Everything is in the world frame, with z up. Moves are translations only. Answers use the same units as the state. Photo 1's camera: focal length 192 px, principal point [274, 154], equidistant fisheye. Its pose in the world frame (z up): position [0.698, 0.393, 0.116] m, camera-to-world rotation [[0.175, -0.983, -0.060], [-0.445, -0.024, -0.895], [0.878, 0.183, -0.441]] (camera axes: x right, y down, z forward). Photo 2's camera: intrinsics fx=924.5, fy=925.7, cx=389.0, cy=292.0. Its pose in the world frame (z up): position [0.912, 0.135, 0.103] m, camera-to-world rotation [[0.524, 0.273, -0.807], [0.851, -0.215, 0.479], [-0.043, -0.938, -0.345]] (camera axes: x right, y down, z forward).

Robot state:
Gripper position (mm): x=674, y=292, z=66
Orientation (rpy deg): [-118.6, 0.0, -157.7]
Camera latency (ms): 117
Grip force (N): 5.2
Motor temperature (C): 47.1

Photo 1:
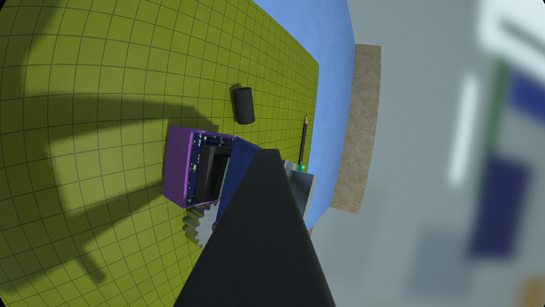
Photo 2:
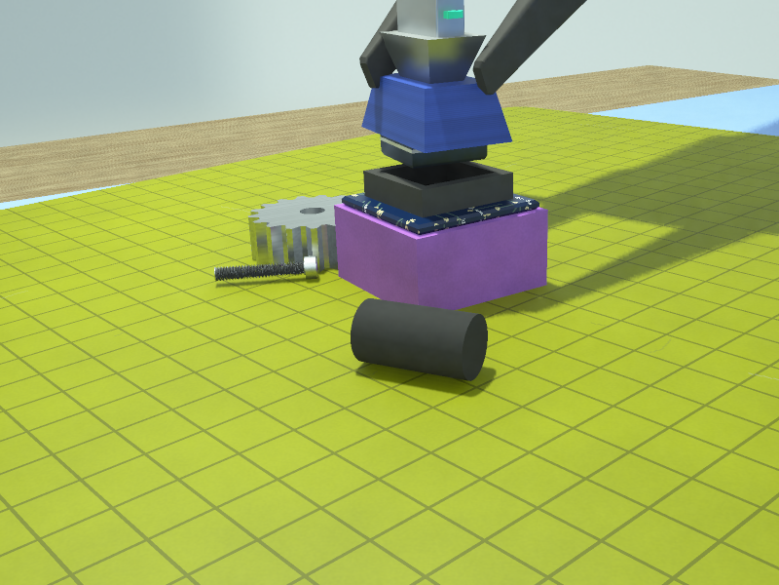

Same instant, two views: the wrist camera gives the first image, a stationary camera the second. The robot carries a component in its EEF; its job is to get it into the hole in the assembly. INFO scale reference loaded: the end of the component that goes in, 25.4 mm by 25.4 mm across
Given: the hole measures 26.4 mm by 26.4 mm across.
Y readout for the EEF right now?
292 mm
